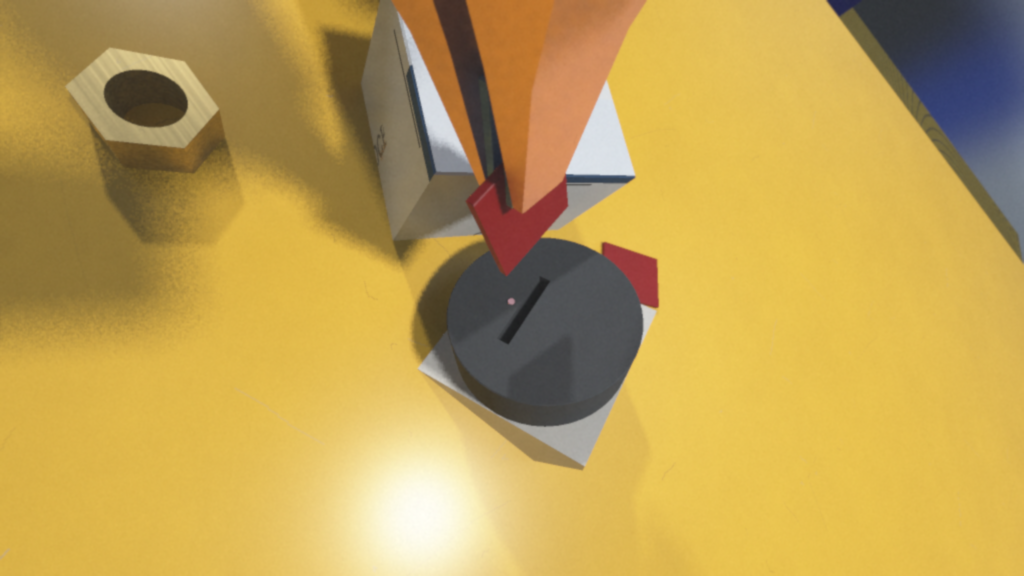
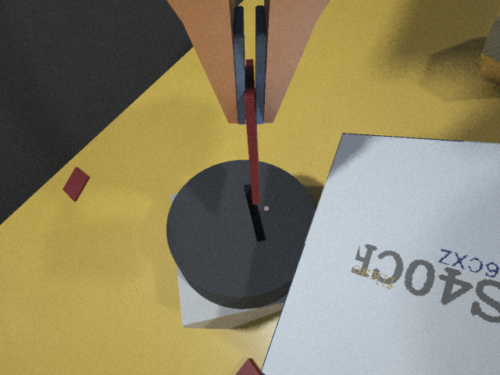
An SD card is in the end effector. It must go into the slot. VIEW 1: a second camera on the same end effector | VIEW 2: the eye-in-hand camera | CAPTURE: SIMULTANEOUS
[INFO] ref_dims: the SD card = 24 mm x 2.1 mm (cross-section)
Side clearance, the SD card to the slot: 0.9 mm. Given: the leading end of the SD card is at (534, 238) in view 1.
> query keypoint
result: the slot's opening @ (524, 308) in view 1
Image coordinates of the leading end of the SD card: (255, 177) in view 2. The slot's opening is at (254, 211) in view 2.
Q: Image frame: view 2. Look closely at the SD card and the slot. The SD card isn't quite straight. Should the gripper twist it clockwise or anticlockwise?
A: anticlockwise

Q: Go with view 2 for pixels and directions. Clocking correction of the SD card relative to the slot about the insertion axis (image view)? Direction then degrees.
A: CCW 12 deg
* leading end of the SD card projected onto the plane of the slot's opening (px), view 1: (532, 300)
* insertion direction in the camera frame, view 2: [0.01, 0.55, 0.84]
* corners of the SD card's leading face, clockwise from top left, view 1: (561, 202), (568, 206), (506, 276), (500, 271)
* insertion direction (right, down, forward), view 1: [0.01, 0.57, 0.82]

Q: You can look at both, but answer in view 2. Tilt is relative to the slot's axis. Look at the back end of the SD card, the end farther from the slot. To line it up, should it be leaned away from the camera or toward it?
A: Toward it
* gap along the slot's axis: 28.0 mm
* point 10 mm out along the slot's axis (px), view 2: (254, 197)

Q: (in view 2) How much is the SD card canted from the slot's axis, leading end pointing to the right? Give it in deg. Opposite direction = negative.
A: 3

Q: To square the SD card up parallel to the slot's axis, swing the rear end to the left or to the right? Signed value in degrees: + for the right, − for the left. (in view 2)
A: 3
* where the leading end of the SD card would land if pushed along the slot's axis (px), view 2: (255, 219)

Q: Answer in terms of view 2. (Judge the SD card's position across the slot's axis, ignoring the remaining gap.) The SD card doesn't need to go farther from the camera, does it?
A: Yes, it does.
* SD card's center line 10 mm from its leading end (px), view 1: (529, 218)
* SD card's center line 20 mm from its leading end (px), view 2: (252, 120)

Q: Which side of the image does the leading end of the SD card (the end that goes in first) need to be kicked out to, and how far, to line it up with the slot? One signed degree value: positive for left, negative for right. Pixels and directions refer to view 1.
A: 8°
